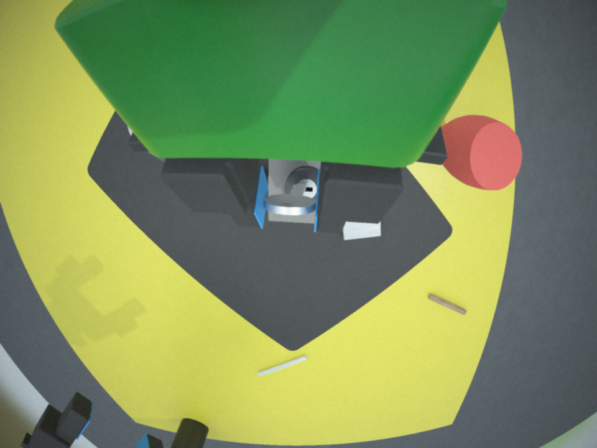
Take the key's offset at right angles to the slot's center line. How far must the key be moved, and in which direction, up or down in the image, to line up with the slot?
2.7 mm down

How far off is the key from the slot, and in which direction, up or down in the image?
2.7 mm up

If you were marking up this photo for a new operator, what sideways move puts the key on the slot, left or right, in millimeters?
Right, 3.8 mm

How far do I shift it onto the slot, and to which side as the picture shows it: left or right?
3.8 mm to the right

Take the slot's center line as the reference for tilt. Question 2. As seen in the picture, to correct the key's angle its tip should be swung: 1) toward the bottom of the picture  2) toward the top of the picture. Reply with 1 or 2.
2

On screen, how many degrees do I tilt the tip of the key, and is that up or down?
2.4°, up

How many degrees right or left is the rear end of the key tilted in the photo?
2.8° left.

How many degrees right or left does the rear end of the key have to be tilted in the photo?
2.8° right.

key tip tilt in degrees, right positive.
2.8
